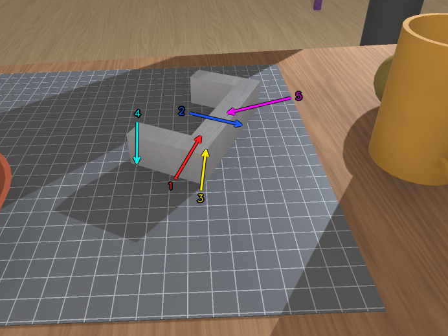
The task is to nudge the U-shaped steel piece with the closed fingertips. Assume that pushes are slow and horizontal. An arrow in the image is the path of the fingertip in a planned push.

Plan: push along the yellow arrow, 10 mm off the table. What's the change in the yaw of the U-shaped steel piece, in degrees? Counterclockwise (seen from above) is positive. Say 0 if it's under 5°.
0
